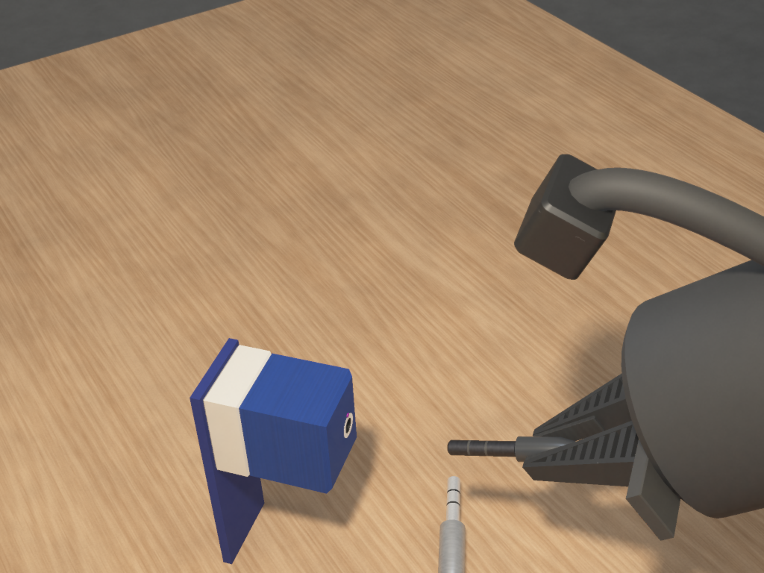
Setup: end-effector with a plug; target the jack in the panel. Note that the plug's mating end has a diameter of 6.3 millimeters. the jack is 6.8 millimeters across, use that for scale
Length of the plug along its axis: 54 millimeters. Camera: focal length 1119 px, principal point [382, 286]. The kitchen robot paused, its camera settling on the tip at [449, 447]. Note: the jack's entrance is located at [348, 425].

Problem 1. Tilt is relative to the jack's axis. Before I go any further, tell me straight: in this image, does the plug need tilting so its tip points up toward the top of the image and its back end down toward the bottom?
Yes
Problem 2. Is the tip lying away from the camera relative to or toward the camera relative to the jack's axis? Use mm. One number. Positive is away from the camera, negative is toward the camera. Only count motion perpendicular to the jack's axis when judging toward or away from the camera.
1.7
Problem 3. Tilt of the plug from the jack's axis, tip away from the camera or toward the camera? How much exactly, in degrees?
Away, 11°
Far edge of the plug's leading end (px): [450, 447]
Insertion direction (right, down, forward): [-0.95, -0.17, 0.27]
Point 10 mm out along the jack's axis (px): [370, 430]
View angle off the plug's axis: 69°
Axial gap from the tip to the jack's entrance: 43.8 mm
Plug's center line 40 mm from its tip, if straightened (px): [544, 468]
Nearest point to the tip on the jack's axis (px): [448, 447]
